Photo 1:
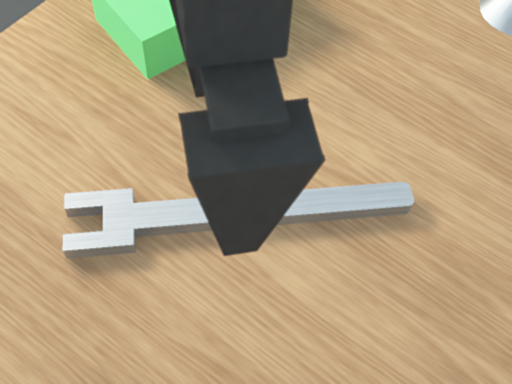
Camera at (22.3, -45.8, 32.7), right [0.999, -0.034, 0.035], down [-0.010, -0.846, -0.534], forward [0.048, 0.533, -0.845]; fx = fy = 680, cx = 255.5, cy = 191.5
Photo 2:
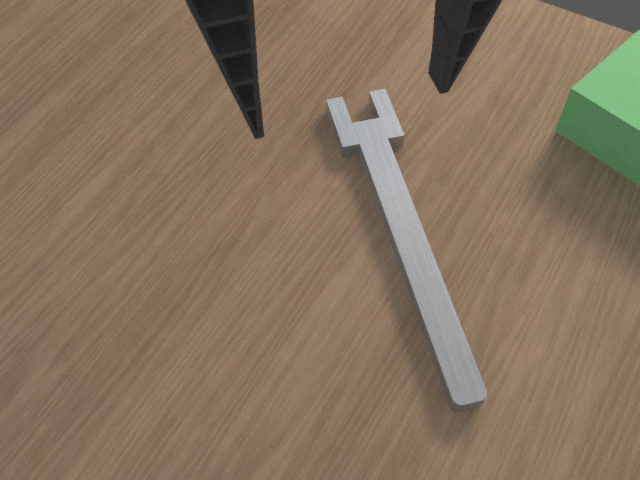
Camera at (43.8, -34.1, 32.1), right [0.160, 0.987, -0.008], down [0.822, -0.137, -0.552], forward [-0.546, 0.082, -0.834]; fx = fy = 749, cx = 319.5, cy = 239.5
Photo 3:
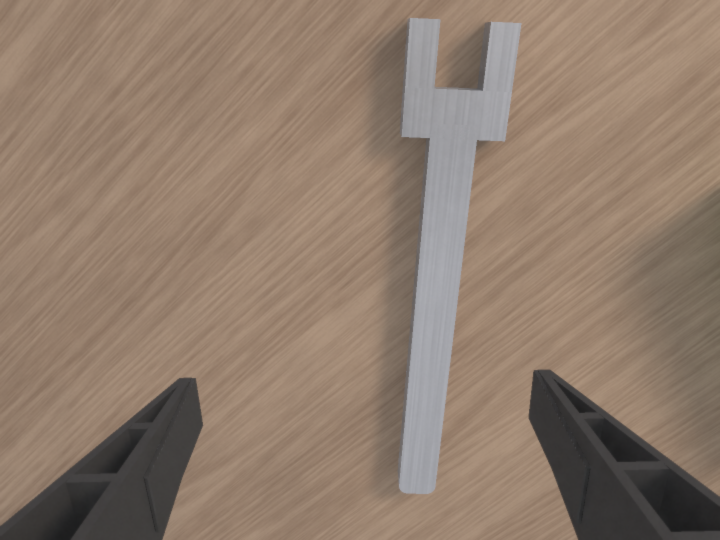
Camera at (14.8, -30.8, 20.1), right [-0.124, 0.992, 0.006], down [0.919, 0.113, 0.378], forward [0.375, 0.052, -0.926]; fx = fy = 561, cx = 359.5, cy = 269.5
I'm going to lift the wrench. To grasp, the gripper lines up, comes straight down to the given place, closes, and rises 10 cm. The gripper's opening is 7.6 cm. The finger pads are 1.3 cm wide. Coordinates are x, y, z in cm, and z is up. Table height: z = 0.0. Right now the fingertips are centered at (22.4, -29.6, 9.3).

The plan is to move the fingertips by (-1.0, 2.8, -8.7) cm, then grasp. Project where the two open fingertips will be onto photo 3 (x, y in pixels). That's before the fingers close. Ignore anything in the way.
(337, 247) and (543, 242)

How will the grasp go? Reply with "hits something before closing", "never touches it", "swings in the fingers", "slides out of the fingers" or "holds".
holds
